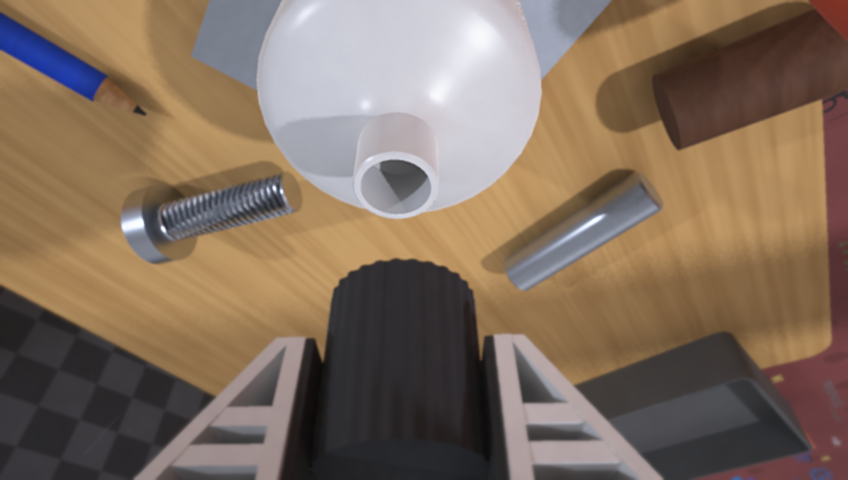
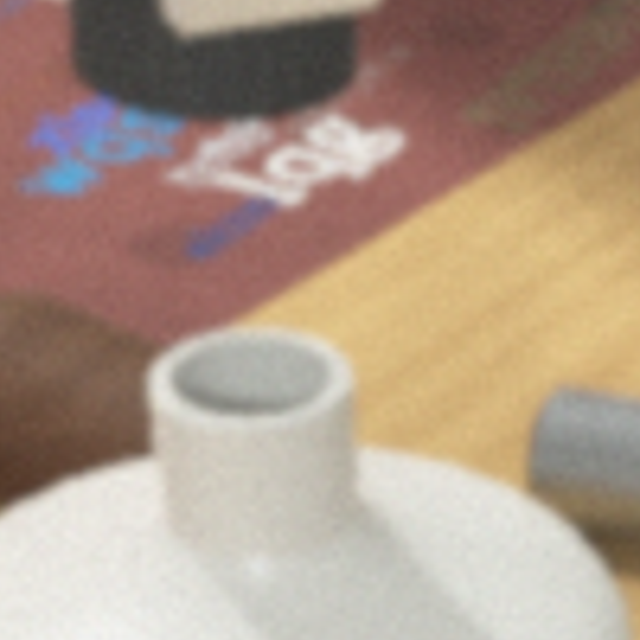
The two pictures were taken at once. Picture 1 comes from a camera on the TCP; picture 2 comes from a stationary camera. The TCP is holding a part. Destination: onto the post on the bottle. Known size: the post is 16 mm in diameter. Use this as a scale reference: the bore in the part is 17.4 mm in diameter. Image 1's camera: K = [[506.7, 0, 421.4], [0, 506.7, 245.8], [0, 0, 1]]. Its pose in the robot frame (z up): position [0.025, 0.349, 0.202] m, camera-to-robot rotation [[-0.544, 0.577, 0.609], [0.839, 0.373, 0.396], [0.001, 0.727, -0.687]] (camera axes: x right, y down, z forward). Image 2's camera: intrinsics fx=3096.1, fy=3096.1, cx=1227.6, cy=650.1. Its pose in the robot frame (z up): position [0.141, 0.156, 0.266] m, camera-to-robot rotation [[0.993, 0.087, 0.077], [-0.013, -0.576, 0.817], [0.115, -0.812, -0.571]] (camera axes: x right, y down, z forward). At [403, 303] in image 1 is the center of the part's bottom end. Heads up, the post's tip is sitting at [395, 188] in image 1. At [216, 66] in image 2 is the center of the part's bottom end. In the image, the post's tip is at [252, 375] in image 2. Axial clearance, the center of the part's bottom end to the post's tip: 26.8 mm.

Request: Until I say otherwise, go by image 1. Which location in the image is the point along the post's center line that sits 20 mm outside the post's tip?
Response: [391, 270]
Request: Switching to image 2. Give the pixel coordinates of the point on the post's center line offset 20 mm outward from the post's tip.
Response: [235, 156]
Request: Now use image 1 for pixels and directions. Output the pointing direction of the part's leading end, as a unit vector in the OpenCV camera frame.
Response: [-0.01, -0.75, 0.66]
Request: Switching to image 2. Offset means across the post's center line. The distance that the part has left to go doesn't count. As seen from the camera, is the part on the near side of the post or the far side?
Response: far
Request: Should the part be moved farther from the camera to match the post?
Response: No
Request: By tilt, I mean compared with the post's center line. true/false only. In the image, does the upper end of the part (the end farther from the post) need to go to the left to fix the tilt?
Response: true
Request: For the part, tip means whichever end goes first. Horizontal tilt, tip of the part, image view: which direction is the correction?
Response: Right
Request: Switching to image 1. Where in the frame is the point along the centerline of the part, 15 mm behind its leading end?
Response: [401, 400]
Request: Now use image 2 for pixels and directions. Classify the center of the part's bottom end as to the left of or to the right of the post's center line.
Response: left
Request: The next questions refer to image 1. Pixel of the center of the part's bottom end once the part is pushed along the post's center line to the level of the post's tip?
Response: [406, 186]
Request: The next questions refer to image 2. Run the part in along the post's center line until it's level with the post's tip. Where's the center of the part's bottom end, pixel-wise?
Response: [239, 365]
